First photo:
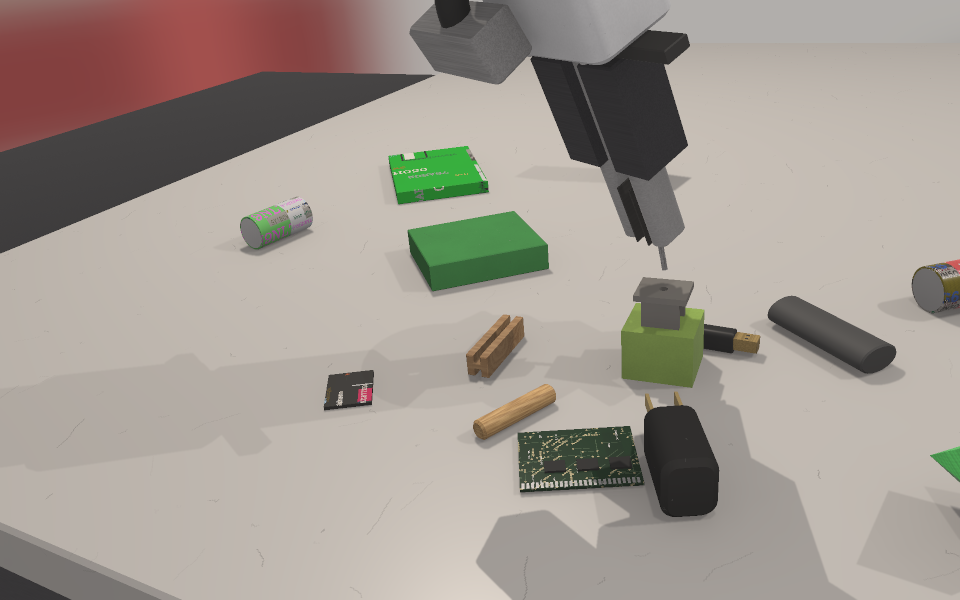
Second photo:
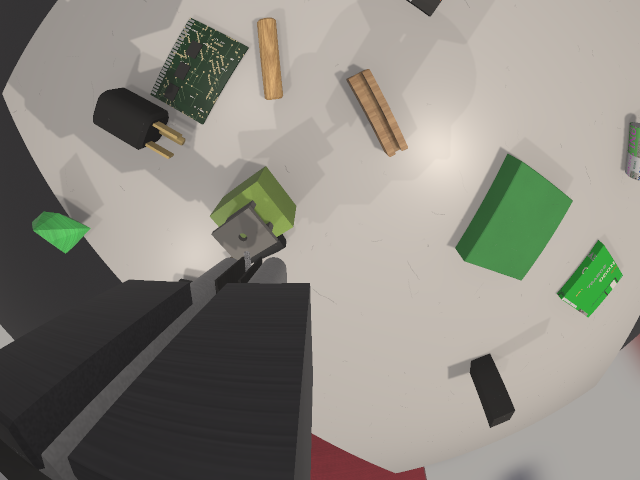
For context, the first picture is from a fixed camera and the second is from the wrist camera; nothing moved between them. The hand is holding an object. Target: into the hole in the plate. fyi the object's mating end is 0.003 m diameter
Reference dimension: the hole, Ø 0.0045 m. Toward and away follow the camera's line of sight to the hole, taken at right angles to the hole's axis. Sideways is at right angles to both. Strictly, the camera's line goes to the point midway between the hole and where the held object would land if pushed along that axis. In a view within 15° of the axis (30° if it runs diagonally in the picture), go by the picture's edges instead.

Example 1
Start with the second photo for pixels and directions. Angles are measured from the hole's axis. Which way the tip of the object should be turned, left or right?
It should be turned to the right.
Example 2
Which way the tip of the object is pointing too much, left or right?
It points too much to the left.
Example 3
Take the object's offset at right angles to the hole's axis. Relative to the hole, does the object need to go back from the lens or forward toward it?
Forward toward the lens, 2.3 mm.
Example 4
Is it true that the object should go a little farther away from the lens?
No
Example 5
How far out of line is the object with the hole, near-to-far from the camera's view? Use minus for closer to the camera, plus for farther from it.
+2.3 mm
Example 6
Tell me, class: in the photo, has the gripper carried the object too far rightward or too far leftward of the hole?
It has carried it too far rightward.
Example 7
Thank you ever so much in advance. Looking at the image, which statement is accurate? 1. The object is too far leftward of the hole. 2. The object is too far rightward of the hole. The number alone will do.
2
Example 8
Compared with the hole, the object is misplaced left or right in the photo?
Right
